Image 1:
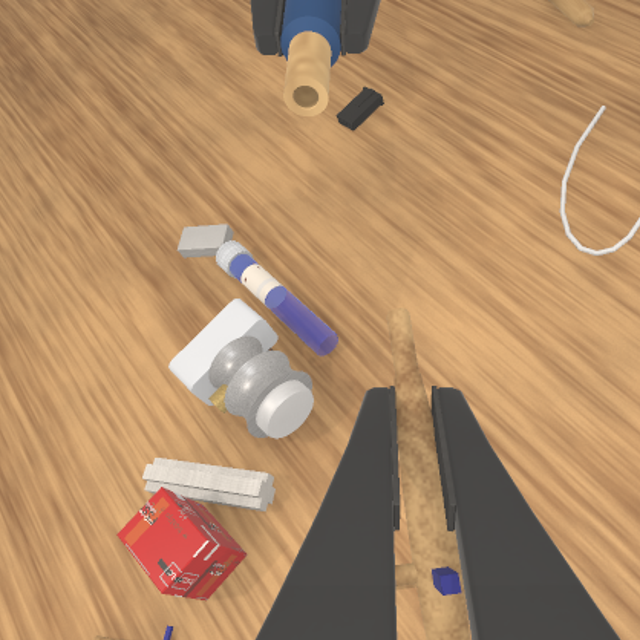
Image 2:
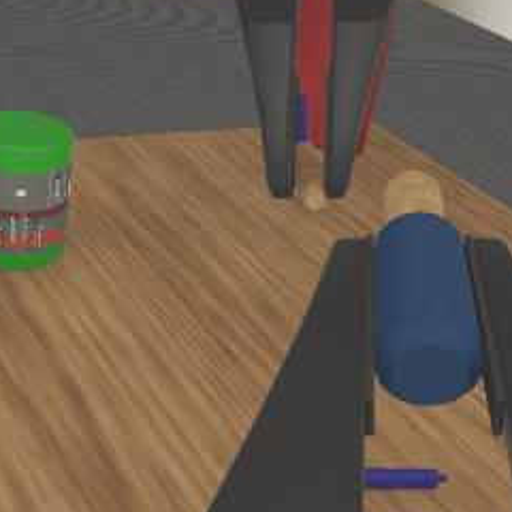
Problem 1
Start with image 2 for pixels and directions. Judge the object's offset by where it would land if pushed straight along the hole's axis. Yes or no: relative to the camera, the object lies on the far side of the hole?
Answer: Yes
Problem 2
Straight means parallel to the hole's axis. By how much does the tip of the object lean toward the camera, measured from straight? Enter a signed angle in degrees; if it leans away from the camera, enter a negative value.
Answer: 14.7°
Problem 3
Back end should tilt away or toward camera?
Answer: toward
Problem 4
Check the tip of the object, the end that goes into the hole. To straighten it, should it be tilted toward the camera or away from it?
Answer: Away from it
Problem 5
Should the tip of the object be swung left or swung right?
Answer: It should be swung left.
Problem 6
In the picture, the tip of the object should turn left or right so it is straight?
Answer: left
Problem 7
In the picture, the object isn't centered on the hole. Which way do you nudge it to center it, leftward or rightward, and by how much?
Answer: Rightward, 13.9 mm
